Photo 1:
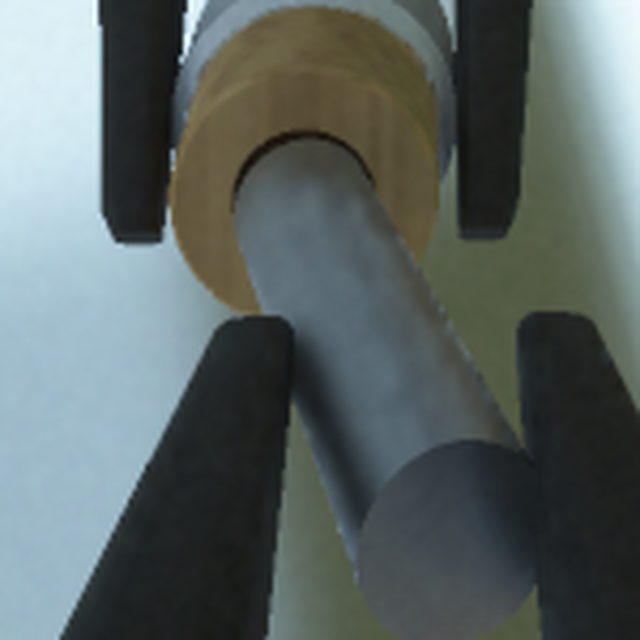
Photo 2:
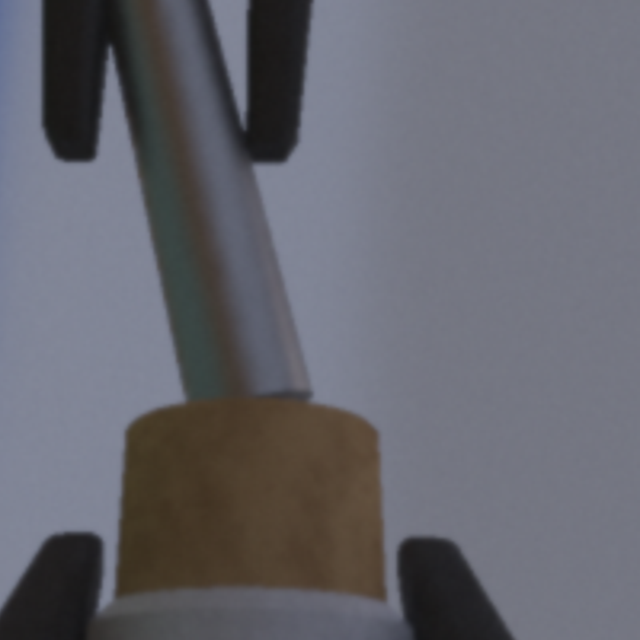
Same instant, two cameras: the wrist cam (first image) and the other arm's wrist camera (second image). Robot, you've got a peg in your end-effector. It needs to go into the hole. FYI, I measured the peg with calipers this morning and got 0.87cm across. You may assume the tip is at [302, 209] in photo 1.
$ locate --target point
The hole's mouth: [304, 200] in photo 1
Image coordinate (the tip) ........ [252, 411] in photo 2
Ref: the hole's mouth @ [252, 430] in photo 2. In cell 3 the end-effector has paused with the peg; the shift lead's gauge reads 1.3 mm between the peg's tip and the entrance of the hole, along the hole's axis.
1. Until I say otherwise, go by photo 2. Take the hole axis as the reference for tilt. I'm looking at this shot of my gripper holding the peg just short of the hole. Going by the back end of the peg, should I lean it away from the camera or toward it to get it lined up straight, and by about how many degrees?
Away from the camera, 3°
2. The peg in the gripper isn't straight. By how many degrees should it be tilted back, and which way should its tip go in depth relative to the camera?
3°, tip toward the camera
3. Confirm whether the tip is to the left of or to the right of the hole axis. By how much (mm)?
0.0 mm
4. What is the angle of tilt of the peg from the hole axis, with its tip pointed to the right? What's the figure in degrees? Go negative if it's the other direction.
15
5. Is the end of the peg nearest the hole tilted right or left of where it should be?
right
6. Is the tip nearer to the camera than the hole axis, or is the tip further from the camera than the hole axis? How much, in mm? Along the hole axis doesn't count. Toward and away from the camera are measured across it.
Nearer, 0.1 mm
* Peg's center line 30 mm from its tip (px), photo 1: [430, 486]
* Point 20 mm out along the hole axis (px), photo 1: [278, 386]
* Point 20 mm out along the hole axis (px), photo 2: [255, 159]
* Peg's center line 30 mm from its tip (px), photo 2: [163, 34]
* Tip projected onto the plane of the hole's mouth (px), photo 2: [252, 430]
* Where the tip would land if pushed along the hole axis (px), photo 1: [304, 199]
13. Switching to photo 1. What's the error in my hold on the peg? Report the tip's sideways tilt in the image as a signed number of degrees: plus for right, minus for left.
-14°
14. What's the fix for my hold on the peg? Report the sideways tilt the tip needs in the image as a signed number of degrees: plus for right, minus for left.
14°
